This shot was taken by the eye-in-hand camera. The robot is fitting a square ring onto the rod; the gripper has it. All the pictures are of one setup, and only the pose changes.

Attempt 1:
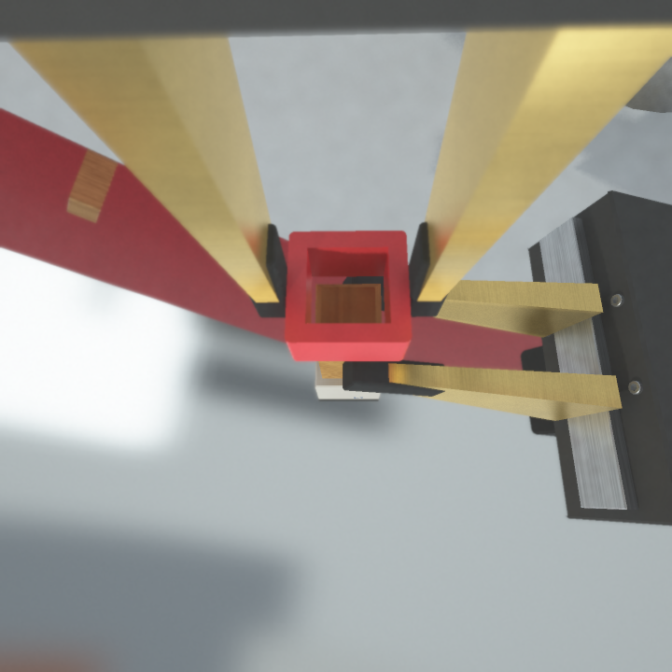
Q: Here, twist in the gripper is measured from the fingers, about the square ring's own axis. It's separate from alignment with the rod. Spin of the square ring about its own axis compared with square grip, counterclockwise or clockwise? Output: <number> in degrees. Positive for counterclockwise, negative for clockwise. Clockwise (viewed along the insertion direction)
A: 0
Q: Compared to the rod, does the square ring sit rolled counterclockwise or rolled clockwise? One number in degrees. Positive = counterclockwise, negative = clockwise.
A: 0
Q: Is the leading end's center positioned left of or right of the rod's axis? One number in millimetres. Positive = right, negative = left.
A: 0

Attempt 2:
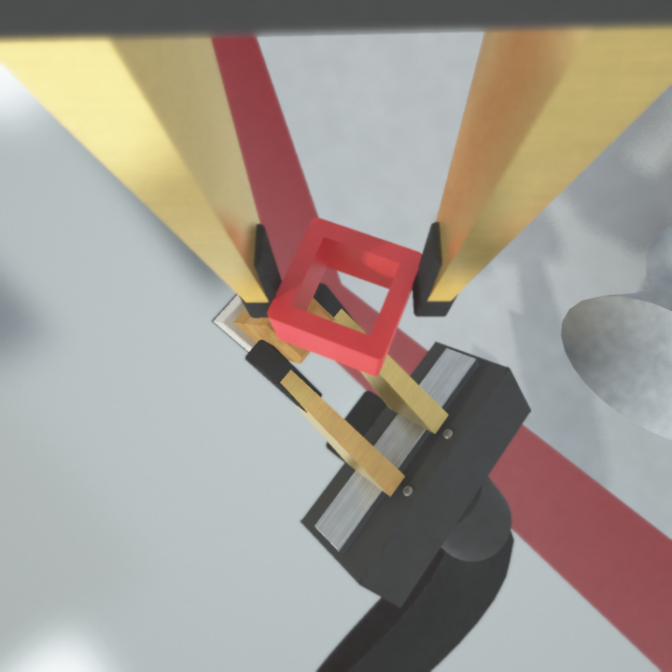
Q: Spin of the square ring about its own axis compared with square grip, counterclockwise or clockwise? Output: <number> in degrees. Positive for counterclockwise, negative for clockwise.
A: -22
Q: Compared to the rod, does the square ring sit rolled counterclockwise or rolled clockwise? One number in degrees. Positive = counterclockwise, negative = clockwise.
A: 16
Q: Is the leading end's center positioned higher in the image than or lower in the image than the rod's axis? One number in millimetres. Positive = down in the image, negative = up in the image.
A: -5

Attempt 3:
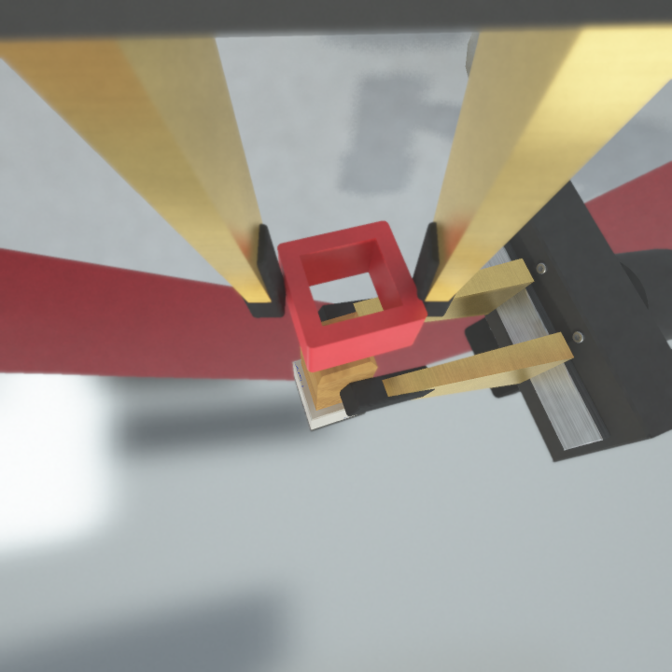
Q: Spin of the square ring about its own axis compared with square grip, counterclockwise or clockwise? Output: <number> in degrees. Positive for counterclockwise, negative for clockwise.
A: 18
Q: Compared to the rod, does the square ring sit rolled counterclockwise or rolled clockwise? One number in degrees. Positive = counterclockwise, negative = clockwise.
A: -2
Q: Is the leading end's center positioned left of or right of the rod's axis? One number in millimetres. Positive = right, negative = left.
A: 0

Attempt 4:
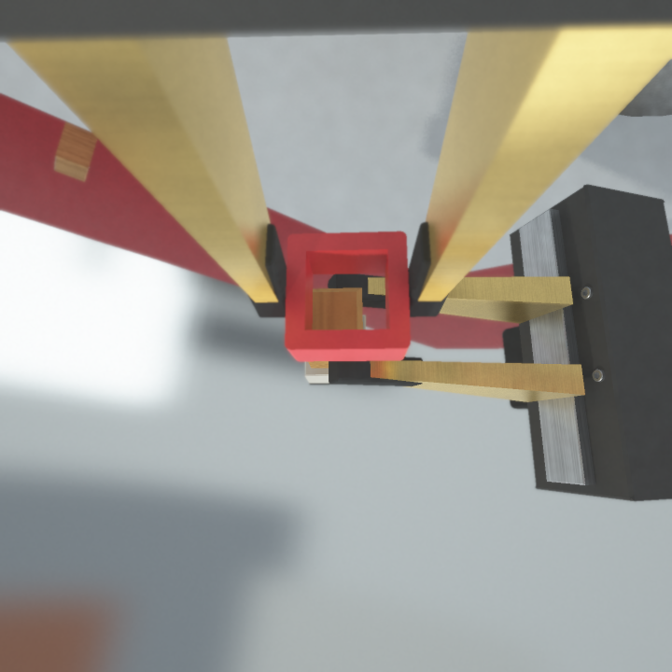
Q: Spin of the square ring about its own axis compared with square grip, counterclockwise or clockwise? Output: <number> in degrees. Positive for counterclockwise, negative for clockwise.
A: 0
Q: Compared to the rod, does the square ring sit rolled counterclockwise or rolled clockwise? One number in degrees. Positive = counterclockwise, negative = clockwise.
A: -1
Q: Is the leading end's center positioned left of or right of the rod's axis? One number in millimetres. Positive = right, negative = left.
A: 6

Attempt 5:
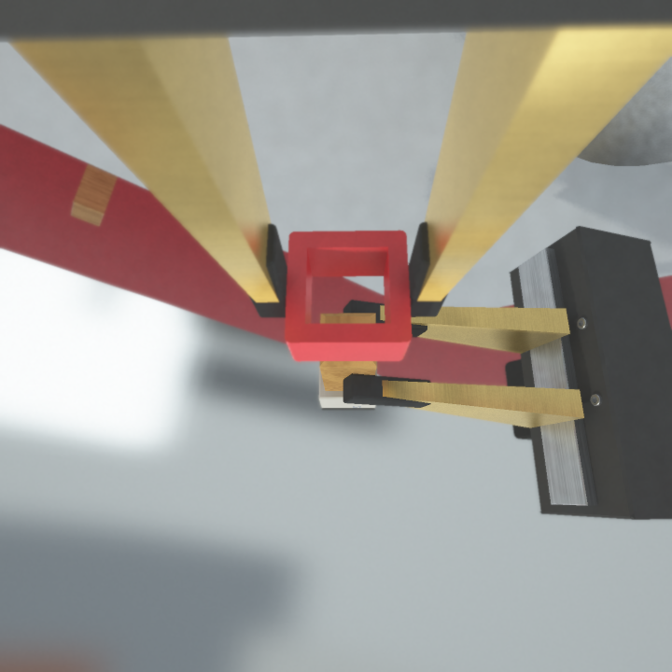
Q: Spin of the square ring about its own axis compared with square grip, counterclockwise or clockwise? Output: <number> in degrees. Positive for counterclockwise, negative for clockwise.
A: 0
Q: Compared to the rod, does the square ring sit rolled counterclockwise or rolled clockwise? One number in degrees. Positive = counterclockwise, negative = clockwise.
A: 0
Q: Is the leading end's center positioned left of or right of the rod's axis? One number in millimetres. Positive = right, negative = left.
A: 0

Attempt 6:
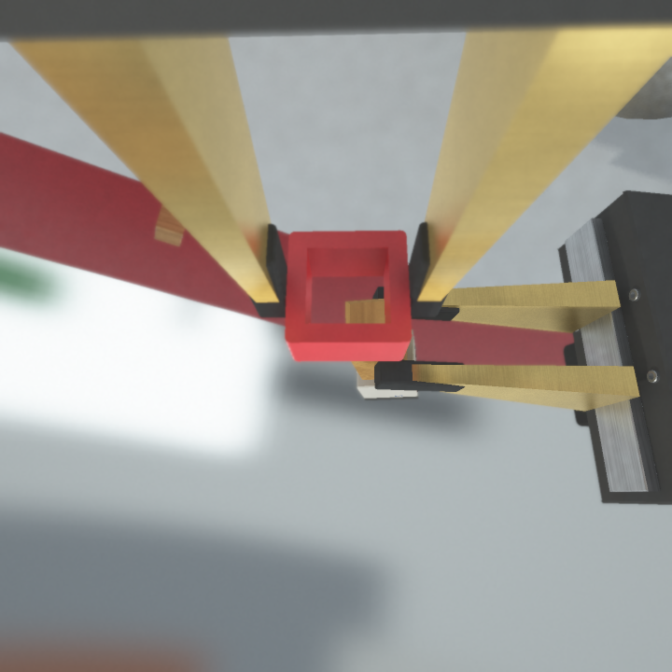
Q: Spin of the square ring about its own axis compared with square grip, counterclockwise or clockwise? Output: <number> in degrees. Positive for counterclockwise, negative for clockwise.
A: 0
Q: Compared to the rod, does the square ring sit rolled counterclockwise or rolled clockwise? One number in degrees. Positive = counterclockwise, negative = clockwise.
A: 0
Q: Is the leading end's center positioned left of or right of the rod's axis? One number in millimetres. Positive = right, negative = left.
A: -6

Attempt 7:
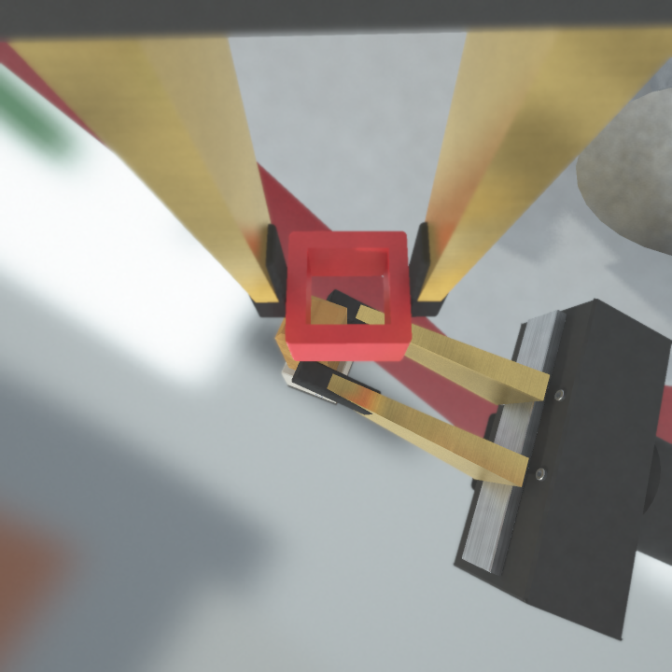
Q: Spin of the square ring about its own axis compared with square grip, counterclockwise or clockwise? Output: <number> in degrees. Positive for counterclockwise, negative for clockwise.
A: 0
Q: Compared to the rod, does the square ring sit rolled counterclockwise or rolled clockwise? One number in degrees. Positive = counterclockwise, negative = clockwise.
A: 21
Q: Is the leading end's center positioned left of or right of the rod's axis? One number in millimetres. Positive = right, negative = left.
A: 13

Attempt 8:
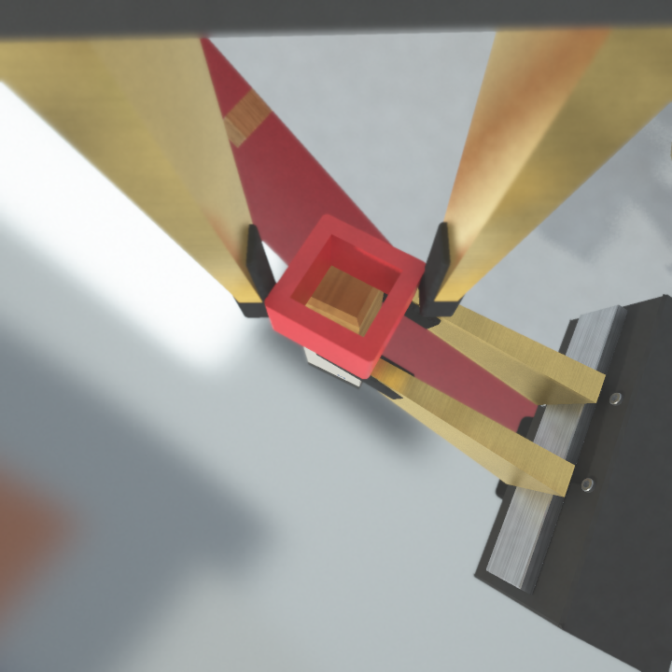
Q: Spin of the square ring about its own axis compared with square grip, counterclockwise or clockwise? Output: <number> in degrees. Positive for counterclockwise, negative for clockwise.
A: -29
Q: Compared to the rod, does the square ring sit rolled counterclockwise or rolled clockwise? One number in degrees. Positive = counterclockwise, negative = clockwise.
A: -3
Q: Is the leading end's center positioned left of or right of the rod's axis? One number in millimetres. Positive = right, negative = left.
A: 0
